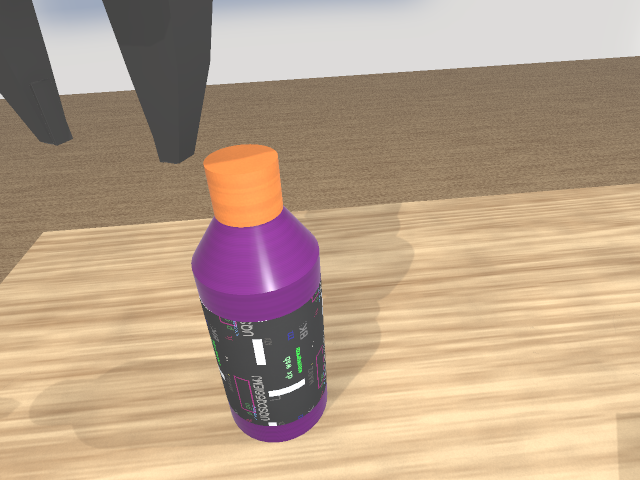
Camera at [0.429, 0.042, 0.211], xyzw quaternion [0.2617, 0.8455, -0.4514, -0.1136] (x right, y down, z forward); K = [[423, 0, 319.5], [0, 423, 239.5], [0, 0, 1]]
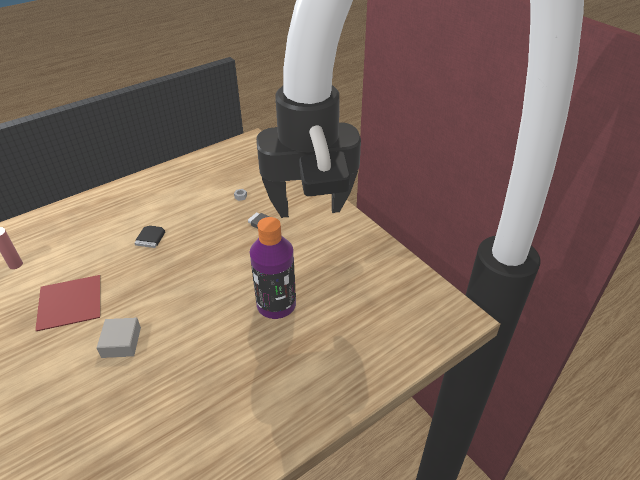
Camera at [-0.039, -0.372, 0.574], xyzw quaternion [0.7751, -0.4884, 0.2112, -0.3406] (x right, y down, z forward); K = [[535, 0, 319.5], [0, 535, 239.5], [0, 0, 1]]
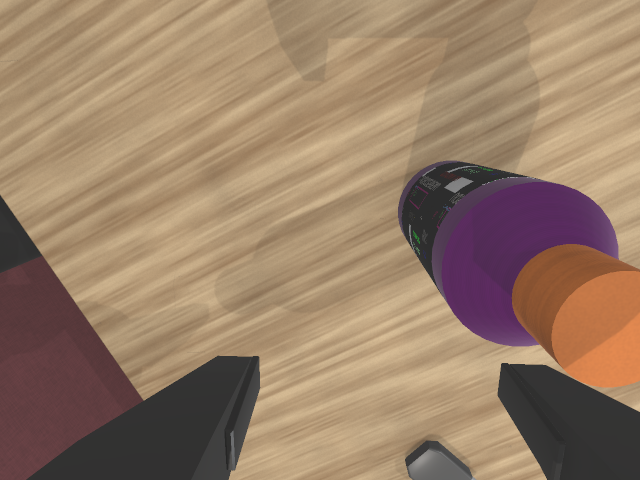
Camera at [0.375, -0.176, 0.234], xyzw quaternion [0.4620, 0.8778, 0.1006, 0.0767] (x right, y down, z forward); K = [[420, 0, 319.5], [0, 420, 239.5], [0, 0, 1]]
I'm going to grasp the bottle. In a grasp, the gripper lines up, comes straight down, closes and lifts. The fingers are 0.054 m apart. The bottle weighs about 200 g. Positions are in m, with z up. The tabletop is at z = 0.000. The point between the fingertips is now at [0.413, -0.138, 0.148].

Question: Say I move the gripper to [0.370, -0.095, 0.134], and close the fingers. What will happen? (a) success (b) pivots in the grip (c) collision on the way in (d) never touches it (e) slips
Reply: a

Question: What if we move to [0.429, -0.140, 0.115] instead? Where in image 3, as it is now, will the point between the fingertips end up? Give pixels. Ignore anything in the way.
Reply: [331, 346]

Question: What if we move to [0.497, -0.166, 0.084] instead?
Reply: [187, 398]
